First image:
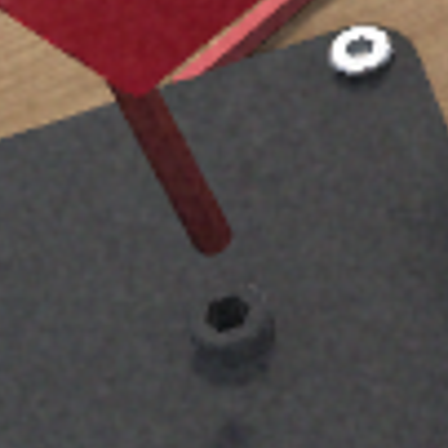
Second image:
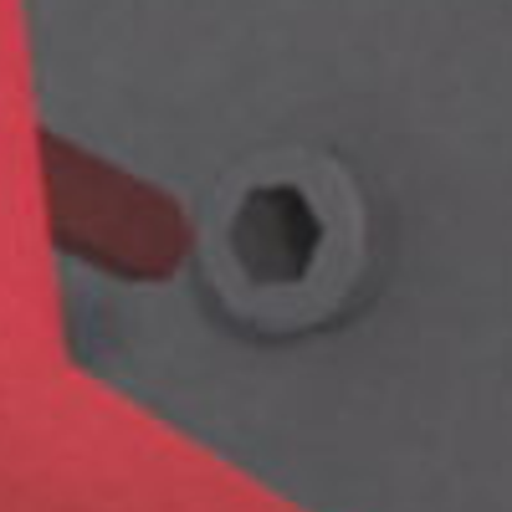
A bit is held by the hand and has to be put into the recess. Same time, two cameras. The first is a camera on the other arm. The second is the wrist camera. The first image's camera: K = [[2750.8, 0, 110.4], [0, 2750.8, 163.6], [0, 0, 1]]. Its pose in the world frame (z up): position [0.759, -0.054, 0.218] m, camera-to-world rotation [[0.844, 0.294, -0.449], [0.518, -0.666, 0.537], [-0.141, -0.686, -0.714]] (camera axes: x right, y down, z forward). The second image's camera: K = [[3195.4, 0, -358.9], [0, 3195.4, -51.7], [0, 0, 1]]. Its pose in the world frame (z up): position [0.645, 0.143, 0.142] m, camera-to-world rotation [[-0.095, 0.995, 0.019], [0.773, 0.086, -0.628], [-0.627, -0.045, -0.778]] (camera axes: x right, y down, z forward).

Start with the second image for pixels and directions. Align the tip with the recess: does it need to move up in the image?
yes

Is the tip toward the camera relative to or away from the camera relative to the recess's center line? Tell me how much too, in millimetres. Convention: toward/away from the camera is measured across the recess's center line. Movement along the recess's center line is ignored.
toward, 0.7 mm

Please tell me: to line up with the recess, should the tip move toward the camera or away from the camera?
away

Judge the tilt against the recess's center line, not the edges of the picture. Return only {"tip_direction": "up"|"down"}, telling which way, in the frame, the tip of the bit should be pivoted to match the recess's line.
{"tip_direction": "up"}
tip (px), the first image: (215, 243)
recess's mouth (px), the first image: (227, 313)
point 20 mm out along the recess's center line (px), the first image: (178, 174)
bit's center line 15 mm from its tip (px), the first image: (153, 125)
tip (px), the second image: (154, 242)
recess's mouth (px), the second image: (274, 234)
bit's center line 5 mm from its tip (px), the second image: (88, 208)
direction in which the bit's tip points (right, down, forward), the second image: [0.61, 0.32, 0.73]
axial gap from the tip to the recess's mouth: 9.8 mm
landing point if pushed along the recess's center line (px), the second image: (286, 257)
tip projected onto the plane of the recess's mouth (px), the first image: (238, 310)
